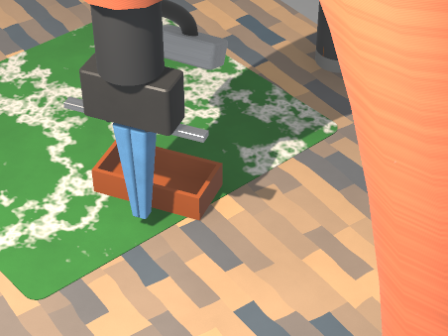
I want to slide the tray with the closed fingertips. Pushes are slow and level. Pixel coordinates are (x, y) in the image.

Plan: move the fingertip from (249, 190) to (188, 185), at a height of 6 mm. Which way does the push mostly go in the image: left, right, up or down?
left

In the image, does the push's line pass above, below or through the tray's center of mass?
Through it

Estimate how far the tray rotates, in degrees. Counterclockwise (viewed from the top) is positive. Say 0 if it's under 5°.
0
